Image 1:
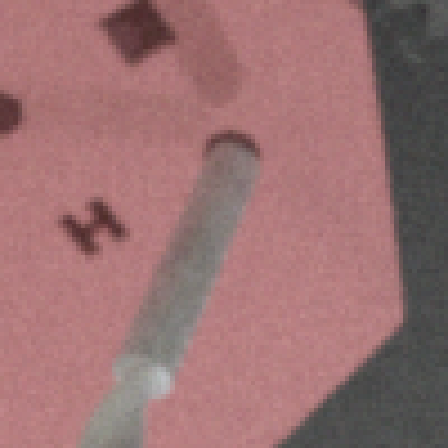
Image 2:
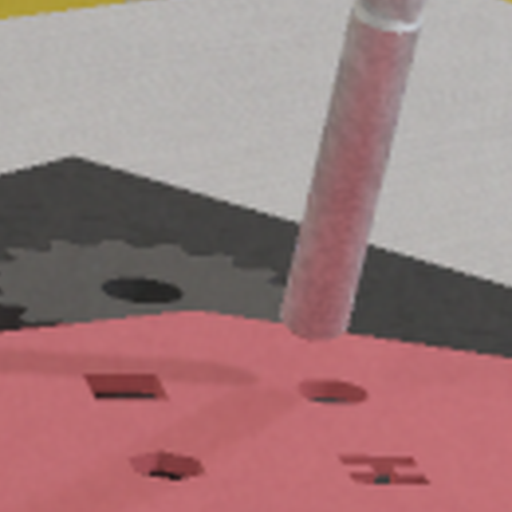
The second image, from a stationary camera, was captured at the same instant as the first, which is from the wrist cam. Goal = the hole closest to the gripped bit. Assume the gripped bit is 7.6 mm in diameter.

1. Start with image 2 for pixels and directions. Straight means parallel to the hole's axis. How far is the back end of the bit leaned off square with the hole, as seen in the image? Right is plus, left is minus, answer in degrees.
6°
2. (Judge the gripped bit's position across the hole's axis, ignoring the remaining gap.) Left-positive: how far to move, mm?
-2.9 mm
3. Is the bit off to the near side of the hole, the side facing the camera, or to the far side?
far
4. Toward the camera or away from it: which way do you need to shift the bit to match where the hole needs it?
Toward
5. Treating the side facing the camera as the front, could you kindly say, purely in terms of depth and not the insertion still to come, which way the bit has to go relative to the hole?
Toward the front
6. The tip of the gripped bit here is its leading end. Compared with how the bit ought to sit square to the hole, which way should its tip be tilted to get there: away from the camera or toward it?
Toward it
